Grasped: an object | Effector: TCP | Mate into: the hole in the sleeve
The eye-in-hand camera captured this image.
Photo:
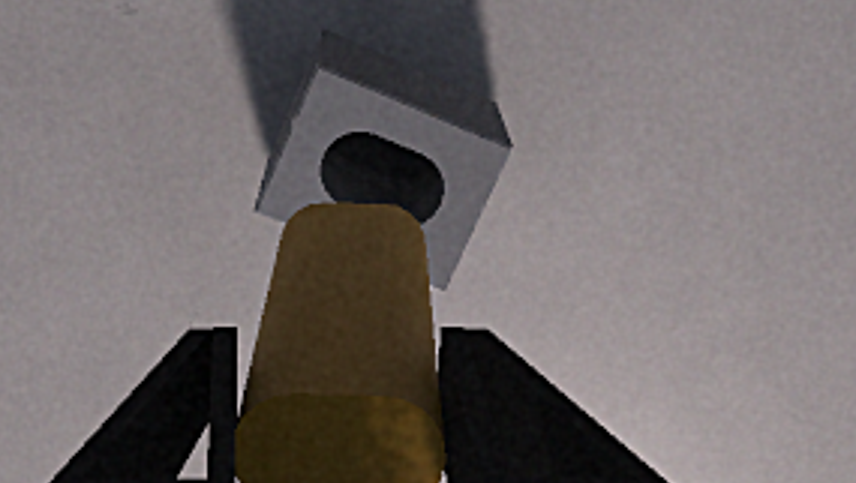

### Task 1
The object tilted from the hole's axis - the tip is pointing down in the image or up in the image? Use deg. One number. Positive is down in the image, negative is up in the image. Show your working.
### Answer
Tip at (352, 246)
50 mm back along its center line: (341, 412)
If it were straight, that would be at (345, 422)
The difference has a component of 10.4 px up in the image
At about 13.18 px/mm, that's 10.4 / 13.18 = 0.8 mm
Its back end leans asin(0.8 / 50) = 1° that way, so its tip points down in the image
So: 1

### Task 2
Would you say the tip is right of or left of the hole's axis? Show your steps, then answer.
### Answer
Tip at (352, 246), hole at (382, 180)
Gap along the axis ≈ 37.5 mm
Pushed straight in, it lands at (355, 166)
Its miss has a component of 26.5 px left
Scale that way ≈ 8.51 px/mm
Offset = 26.5 / 8.51 = 3.1 mm
So: Left

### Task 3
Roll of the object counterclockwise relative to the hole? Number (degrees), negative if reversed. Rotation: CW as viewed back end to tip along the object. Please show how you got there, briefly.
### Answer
Across its tip, its midline runs from (280, 244) to (425, 247)
Matched to the hole, that would run from (286, 218) to (418, 274)
So it's rolled about 22° counterclockwise
So: 22

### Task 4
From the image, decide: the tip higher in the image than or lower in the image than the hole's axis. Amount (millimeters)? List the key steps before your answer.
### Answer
Tip at (352, 246), hole at (382, 180)
Gap along the axis ≈ 37.5 mm
Pushed straight in, it lands at (355, 166)
Its miss has a component of 13.5 px up in the image
Scale that way ≈ 8.33 px/mm
Offset = 13.5 / 8.33 = 1.6 mm
So: Higher, 1.6 mm

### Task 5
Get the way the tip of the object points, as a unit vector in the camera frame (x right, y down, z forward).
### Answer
[0.07, -0.29, 0.96]

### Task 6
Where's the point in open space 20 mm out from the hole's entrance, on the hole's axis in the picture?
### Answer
(383, 220)
